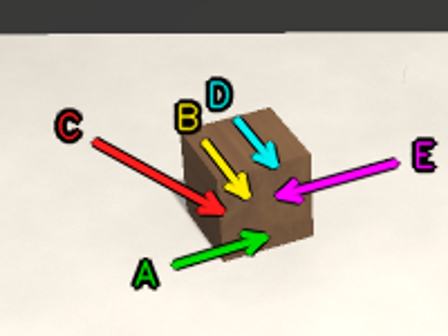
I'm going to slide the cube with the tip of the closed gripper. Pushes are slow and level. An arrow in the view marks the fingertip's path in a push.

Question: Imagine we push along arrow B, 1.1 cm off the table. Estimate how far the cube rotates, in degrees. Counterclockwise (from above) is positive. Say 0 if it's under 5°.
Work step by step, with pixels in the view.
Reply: The push goes from (205, 142) to (245, 195).
In the view, it goes mostly down.
The center of mass is at (247, 183). Projected to the push's height, it's at (248, 198).
The push's line passes through the center of mass.
Pushing down, through the center of mass, slides it with almost no turn.
Answer: 0
